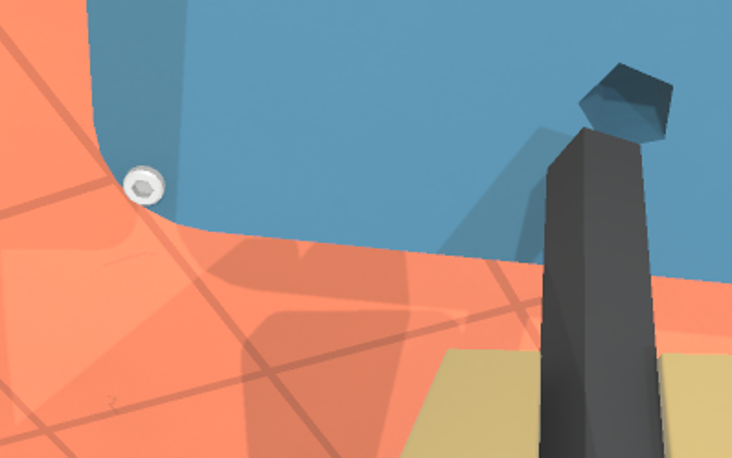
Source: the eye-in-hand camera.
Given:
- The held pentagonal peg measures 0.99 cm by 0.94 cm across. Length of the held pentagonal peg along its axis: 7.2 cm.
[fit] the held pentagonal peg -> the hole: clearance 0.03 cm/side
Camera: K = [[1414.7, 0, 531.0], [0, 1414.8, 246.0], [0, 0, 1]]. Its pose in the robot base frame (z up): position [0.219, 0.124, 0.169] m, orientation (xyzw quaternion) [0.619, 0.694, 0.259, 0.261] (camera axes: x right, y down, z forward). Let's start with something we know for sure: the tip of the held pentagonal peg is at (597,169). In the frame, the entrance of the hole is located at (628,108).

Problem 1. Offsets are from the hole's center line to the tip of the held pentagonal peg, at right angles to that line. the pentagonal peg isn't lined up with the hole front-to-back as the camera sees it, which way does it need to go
forward, toward the camera
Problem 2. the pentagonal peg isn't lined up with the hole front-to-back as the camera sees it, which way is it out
back, away from the camera
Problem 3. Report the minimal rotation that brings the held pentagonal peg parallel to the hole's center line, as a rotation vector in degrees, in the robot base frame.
[0, -3, 0]
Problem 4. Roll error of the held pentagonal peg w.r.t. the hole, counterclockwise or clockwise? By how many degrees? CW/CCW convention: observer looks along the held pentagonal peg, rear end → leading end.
counterclockwise, 5°
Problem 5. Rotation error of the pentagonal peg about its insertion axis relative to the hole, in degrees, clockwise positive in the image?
-5
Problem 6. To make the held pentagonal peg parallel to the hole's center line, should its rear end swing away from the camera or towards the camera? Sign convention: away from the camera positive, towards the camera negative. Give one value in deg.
-2
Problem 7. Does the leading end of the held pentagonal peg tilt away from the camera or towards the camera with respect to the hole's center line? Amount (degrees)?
towards, 2°
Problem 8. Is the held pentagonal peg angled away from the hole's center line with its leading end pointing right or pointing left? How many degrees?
right, 1°
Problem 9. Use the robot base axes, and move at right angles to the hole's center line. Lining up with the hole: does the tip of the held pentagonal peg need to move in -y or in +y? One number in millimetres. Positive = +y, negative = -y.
3.4
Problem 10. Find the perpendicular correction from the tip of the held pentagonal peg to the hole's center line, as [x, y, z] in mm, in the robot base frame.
[-1.6, 3.4, -0.4]
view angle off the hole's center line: 25°
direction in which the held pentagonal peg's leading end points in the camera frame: [0.03, -0.54, 0.84]
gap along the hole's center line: 12.2 mm
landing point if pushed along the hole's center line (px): (595,118)
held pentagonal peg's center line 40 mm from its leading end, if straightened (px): (608,407)
